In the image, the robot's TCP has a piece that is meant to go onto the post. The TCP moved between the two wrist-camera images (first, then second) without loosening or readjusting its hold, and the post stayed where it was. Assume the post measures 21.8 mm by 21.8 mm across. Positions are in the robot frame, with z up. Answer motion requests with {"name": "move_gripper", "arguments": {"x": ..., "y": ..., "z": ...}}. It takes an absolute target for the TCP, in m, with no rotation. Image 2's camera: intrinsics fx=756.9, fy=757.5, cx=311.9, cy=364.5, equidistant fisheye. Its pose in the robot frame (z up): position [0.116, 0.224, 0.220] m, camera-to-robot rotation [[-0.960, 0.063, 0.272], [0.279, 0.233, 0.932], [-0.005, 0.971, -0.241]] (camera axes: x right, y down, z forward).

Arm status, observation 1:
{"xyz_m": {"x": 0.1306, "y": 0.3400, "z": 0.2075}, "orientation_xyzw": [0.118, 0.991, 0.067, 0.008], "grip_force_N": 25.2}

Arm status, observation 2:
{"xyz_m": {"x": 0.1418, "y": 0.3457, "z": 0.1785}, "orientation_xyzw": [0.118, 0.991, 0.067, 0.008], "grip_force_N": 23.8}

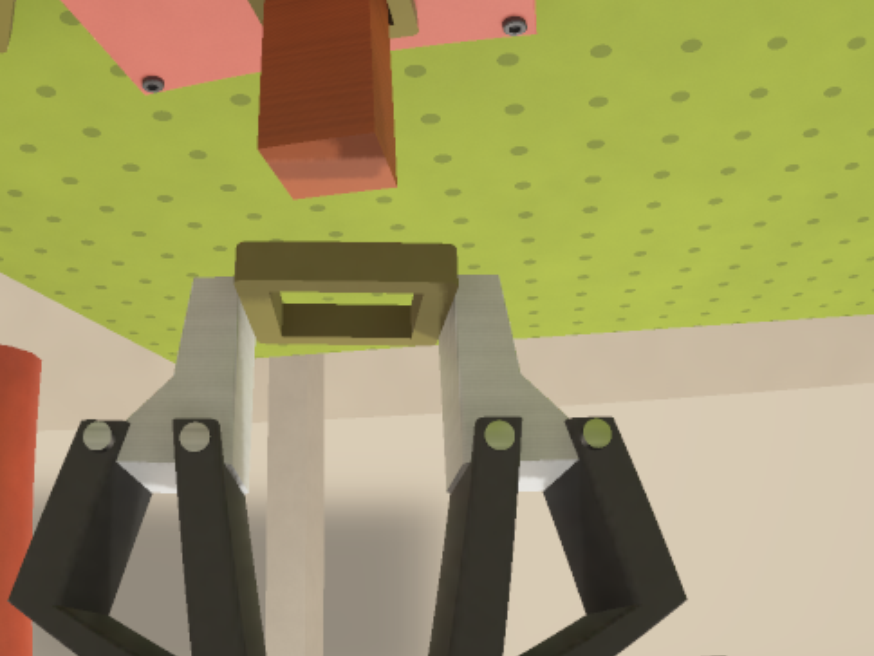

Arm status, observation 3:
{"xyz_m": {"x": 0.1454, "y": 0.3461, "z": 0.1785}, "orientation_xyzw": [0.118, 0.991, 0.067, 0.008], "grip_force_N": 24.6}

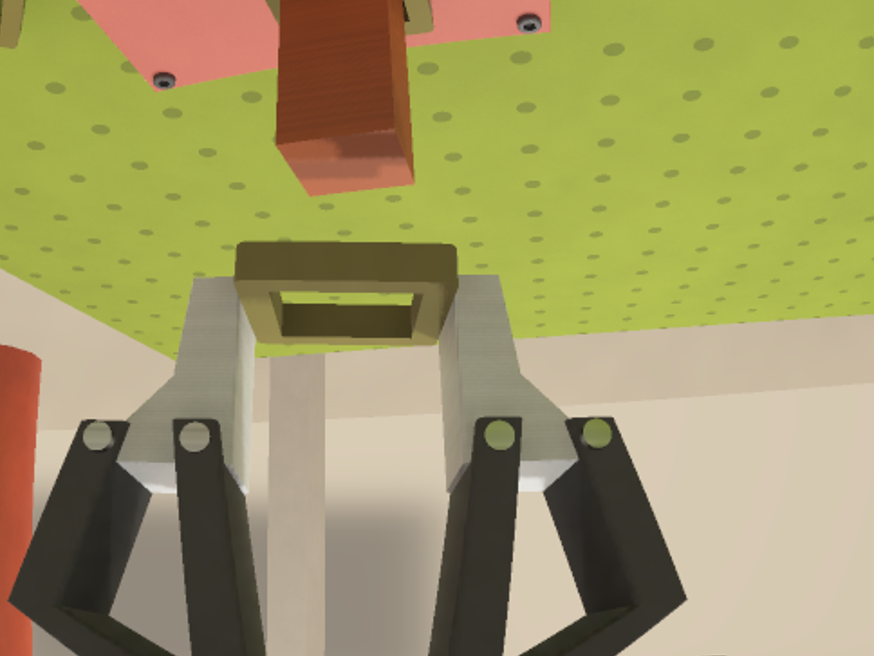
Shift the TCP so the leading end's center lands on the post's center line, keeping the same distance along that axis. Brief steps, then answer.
Now at {"x": 0.1454, "y": 0.3461, "z": 0.1785}
Move by {"x": 0.0003, "y": 0.0037, "z": 0.0000}
x: 0.1454 + 0.0003 = 0.1457
y: 0.3461 + 0.0037 = 0.3498
z: 0.1785 + 0.0000 = 0.1785
Answer: {"name": "move_gripper", "arguments": {"x": 0.1457, "y": 0.3498, "z": 0.1785}}
